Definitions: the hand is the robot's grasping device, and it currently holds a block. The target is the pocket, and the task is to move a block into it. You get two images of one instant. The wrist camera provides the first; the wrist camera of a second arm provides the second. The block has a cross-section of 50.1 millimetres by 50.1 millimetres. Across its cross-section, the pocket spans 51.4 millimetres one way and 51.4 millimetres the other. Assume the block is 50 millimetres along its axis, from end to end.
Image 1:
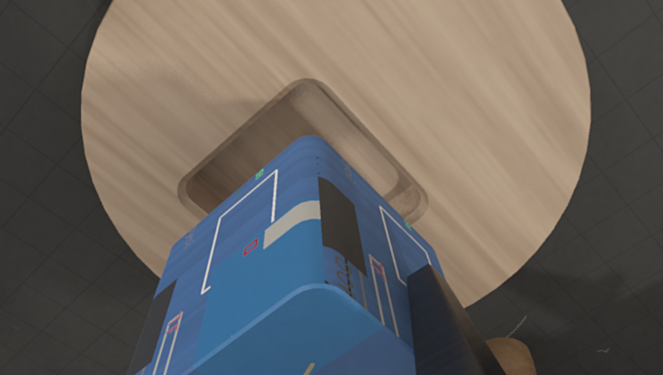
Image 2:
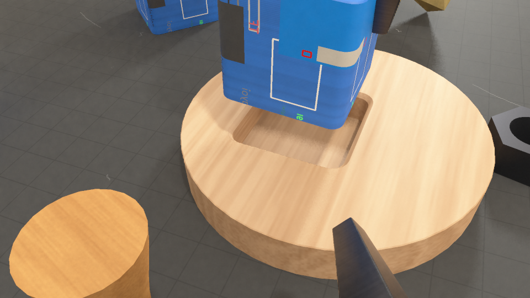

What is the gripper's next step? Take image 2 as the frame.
Tilt the block's tail end 2 degrees to the left, pivoting on its leading end. Shift the block 1.9 mm to the right and 2.5 mm away from the viewer. Then slide it straight in.

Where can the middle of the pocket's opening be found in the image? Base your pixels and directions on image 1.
[303, 199]

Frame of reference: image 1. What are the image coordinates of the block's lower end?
[305, 255]

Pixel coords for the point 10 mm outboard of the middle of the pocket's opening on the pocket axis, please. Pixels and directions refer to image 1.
[302, 218]

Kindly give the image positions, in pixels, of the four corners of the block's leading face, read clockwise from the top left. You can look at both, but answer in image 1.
[162, 253], [311, 125], [443, 257], [301, 354]

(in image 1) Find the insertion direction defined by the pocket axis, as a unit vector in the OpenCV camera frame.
[-0.01, -0.51, 0.86]

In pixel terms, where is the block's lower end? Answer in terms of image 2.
[299, 78]

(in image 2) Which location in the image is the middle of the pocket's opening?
[302, 115]

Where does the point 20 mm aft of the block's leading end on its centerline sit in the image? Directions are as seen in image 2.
[303, 36]

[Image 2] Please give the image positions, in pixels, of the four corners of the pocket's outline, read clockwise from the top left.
[273, 74], [371, 97], [340, 168], [227, 136]

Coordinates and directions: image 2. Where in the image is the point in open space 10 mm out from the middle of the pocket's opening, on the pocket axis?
[303, 98]

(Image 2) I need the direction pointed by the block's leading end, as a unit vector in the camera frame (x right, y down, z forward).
[-0.02, 0.69, 0.72]

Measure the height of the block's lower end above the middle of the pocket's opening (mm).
21.9 mm

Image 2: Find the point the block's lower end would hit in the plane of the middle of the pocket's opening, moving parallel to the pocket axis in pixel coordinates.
[298, 119]

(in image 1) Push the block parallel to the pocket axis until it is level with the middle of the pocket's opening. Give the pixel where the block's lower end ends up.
[308, 207]

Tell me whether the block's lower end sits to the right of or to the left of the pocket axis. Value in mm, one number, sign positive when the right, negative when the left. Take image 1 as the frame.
1.5
